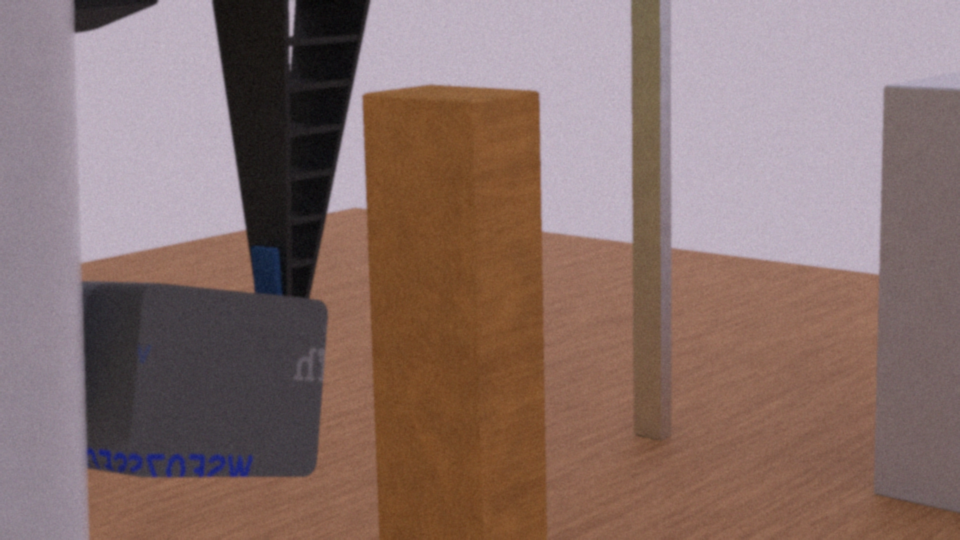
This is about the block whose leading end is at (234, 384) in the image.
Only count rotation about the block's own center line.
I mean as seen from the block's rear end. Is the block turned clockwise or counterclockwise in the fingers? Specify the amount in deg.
counterclockwise, 15 degrees

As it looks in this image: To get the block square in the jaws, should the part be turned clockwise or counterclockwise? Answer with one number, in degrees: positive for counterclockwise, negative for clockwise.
+15

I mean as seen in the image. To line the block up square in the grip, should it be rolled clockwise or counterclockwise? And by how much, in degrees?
counterclockwise, 15 degrees

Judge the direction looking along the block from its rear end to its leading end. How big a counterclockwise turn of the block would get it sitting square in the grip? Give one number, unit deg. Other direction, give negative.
-15
